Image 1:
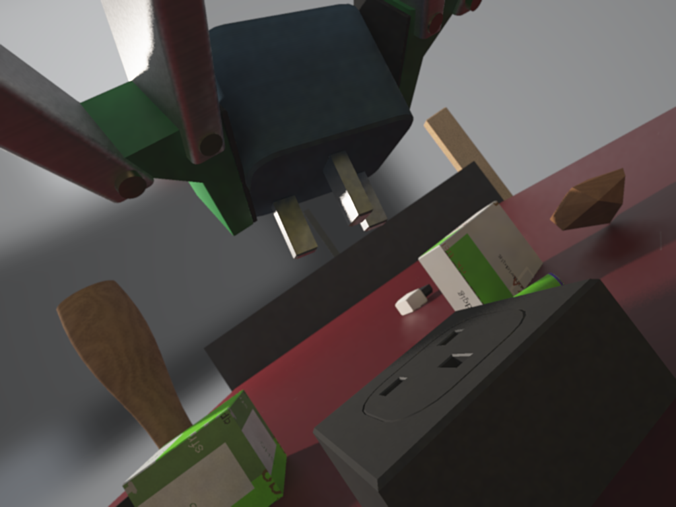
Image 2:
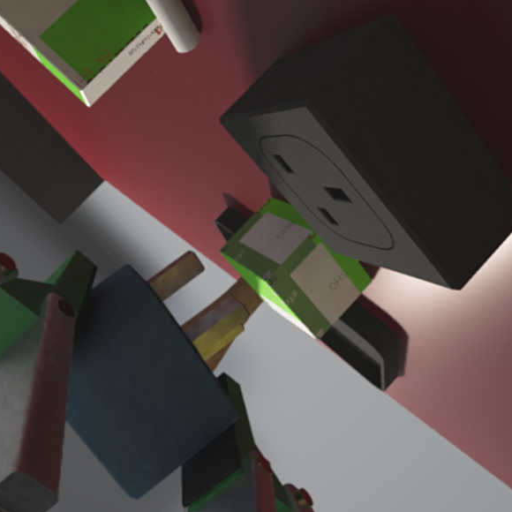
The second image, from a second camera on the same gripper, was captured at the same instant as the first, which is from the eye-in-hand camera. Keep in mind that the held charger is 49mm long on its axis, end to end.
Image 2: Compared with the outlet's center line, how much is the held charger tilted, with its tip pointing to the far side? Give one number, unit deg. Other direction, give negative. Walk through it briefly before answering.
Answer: If it were straight, the held charger would be seen about 86° from end-on
It's seen about 81° from end-on
Its back end leans 86 - 81 = 5° to the near side, so its tip points to the far side
Answer: 5

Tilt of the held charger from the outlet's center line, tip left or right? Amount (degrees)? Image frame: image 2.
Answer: 9 degrees right

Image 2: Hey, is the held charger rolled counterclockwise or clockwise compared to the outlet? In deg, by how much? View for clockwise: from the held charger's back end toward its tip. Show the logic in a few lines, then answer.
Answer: Across its tip, its midline runs from (202, 255) to (256, 337)
Matched to the outlet, that would run from (202, 255) to (256, 337)
So it's rolled about 0°
Answer: 0 degrees

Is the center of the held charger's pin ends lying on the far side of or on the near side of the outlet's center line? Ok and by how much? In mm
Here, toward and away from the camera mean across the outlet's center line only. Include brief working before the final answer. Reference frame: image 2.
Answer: Image 2: tip at (230, 297), outlet at (322, 192)
Image 1: tip at (352, 229), outlet at (438, 360)
Let g be the gap along the axis, d the offset away from image 2's camera, and s the offset to the right in image 2
s ≈ 1.5 mm
In image 2 it looks 36.4 mm out along the axis: 0.95 g + 0.32 d = 36.4
In image 1 it looks 1.2 mm across the axis (right is positive): -0.74 d - 0.67 s = 1.2
Solving: g = 39.3 mm, d = -3.0 mm
Answer: 3.0 mm to the near side

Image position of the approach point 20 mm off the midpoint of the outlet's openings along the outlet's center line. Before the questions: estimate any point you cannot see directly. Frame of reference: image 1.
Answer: (392, 295)

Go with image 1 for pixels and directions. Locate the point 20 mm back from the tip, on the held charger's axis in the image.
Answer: (319, 160)

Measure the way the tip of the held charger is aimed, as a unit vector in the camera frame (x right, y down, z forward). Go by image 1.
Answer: [0.41, 0.90, -0.13]

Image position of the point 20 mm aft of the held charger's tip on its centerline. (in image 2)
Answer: (170, 343)

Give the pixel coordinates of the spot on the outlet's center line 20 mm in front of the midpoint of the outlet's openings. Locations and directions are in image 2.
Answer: (274, 243)

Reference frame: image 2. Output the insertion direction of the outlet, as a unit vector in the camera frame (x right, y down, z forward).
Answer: [0.69, -0.71, 0.09]

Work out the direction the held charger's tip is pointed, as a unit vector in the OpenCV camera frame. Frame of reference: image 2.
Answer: [0.80, -0.58, 0.15]

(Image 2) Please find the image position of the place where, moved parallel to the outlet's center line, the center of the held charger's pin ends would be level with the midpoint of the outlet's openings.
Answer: (329, 193)

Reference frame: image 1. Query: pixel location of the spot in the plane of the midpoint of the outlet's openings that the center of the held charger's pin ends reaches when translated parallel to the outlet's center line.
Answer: (445, 360)

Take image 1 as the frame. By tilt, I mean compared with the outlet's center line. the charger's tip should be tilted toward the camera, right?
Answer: no

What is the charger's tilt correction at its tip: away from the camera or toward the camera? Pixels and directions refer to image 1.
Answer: The tip needs 3° away from the camera.

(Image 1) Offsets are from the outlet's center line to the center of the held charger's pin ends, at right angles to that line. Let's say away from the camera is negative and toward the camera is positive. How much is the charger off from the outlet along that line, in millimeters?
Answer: +3.1 mm

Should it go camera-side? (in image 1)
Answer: No.

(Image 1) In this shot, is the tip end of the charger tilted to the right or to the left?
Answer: It's tilted to the left.
